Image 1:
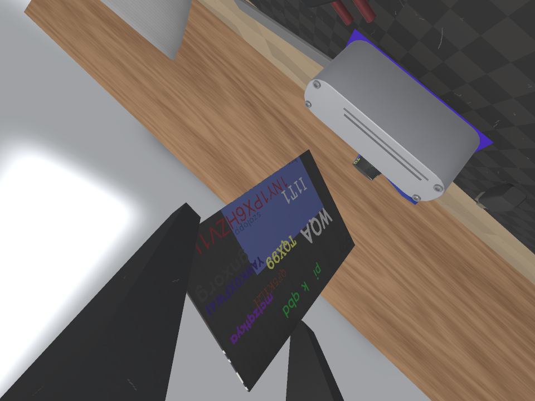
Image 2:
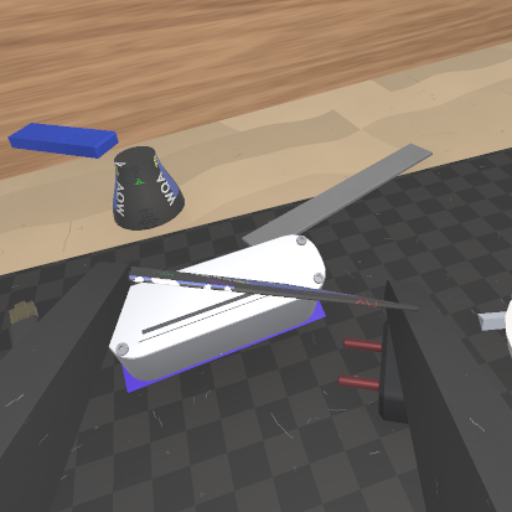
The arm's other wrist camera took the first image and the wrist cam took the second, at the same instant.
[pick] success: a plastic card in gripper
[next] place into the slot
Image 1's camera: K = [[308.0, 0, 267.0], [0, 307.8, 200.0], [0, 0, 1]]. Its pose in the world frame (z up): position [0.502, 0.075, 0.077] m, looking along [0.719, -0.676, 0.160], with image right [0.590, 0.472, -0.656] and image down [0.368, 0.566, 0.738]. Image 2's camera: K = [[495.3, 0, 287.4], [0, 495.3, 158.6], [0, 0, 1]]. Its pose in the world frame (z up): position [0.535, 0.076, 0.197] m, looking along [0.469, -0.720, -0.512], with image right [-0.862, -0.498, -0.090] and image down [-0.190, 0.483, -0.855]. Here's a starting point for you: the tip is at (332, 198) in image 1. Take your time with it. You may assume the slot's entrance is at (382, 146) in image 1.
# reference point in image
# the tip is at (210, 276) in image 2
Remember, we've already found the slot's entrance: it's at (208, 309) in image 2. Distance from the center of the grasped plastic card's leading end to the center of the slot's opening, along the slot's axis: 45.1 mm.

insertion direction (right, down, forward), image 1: [0.67, -0.69, 0.27]
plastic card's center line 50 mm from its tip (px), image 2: (242, 284)
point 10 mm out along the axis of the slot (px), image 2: (206, 300)

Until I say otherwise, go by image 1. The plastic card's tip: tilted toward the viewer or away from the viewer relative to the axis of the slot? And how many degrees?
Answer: away, 28°
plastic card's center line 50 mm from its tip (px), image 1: (274, 257)
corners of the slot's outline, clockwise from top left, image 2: (143, 329), (267, 285), (268, 289), (144, 334)
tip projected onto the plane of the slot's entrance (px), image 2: (216, 319)

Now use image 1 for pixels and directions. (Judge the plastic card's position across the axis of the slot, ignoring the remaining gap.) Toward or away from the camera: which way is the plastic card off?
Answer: Toward the camera

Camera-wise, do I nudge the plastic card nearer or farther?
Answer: farther

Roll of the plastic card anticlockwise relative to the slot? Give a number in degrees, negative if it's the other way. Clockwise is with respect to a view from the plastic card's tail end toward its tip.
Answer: -24

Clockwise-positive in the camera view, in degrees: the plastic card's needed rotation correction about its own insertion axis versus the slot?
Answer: -24°
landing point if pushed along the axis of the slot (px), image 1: (384, 140)
